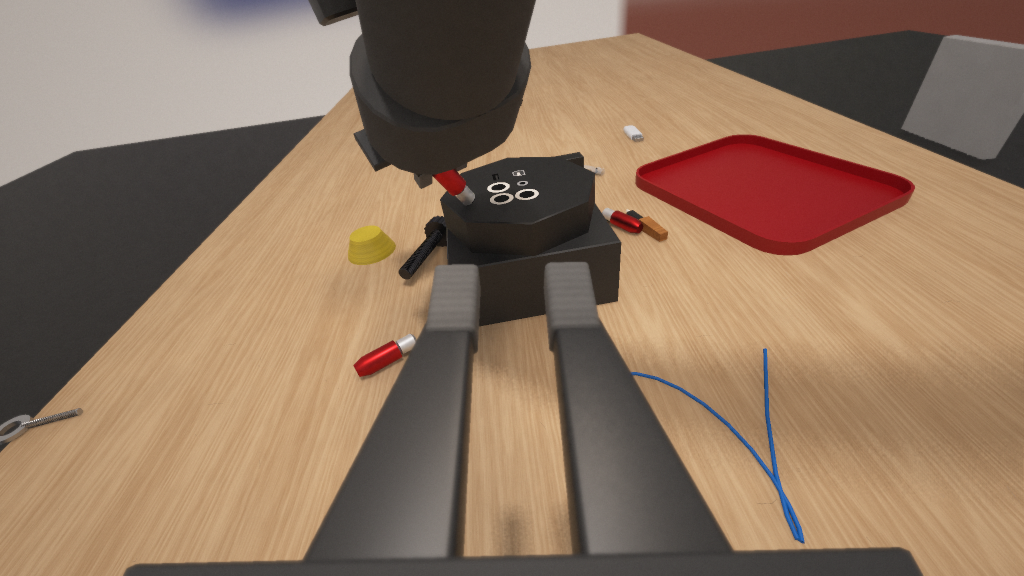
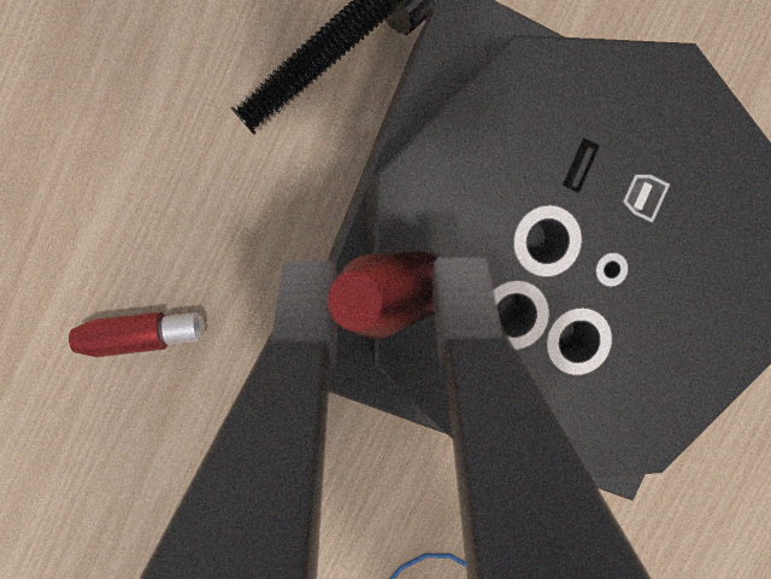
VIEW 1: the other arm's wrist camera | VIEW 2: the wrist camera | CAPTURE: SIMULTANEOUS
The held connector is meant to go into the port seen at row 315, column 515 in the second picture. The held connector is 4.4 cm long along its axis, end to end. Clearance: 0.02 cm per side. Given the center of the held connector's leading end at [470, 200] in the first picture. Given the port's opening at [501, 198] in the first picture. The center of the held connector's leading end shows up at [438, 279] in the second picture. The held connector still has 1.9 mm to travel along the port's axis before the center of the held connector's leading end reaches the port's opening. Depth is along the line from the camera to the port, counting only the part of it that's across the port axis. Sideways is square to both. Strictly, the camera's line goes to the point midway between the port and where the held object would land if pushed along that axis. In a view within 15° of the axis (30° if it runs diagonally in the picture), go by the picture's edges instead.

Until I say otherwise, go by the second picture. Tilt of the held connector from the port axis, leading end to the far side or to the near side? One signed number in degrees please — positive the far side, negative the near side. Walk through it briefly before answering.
Leading end at [438, 279]
30 mm back along its center line: [389, 292]
If it were straight, that would be at [476, 298]
The difference has a component of 75.0 px to the near side
At about 5.51 px/mm, that's 75.0 / 5.51 = 13.6 mm
Its tail end leans asin(13.6 / 30) = 27° that way, so its leading end points to the far side
Final answer: 27
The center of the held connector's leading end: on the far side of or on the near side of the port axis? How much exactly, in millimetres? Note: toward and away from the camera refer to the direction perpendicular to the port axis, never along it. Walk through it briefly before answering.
The second picture: leading end at [438, 279], port at [515, 315]
The first picture: leading end at [470, 200], port at [501, 198]
Let g be the gap along the axis, d the offset away from the second picture's camera, and s the offset downward in the second picture
s ≈ 0.4 mm
In the second picture it looks -19.3 mm out along the axis: 0.4 g + 0.92 d = -19.3
In the first picture it looks 1.6 mm out along the axis: 0.9 g - 0.44 s = 1.6
Solving: g = 2.0 mm, d = -21.8 mm
Final answer: near side, 21.8 mm
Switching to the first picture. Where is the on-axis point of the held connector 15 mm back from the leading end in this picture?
[457, 186]
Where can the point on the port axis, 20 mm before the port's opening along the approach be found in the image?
[497, 171]
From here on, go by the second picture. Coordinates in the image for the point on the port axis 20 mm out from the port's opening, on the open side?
[551, 333]
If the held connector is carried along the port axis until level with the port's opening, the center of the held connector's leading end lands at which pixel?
[436, 278]
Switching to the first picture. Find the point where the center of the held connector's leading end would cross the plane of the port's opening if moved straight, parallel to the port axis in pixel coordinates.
[470, 203]
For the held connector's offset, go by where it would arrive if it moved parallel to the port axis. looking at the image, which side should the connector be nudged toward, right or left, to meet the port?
right
